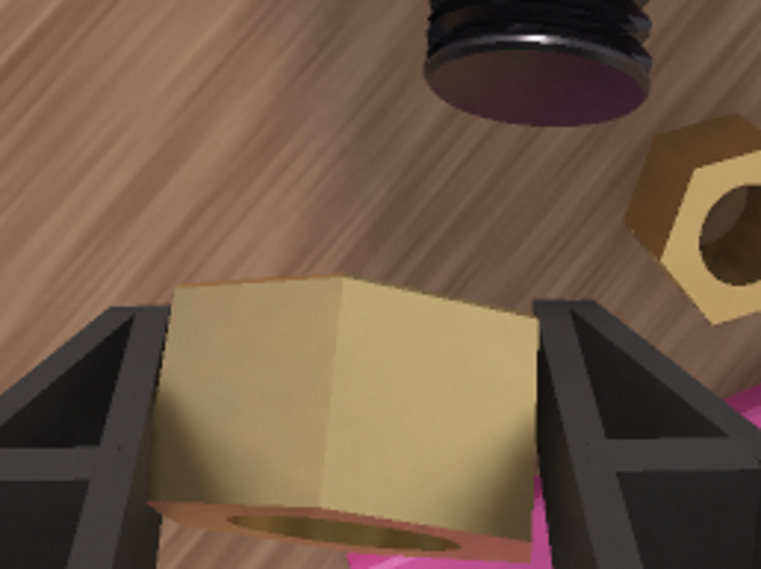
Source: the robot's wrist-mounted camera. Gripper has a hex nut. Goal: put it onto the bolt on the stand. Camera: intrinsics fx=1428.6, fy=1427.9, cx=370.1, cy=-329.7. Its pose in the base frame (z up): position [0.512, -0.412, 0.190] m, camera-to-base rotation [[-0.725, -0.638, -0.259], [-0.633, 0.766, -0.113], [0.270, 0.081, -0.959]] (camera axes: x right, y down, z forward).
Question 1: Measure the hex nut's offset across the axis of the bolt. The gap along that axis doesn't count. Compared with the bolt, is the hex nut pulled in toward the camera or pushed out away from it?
Pushed out
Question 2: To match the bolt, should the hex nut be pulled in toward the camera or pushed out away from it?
Pulled in
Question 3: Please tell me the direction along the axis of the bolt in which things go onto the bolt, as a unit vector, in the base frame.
[0.29, -0.75, -0.60]
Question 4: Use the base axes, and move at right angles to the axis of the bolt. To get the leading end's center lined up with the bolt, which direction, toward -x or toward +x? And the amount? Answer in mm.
2 mm +x
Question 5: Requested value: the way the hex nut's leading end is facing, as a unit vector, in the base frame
[0.29, -0.75, -0.60]
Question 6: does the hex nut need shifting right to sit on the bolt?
yes
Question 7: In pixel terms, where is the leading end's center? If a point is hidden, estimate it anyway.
(363, 321)
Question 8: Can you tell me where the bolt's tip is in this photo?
(536, 90)
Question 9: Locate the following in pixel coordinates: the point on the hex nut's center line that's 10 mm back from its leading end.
(343, 529)
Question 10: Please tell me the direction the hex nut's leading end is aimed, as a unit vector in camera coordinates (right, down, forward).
[0.10, -0.81, 0.58]
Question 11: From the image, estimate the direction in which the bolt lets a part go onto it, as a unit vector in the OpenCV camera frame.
[0.10, -0.81, 0.58]
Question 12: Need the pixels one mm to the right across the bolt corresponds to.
19.7
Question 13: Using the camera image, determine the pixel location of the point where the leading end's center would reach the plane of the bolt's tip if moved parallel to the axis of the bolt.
(378, 159)
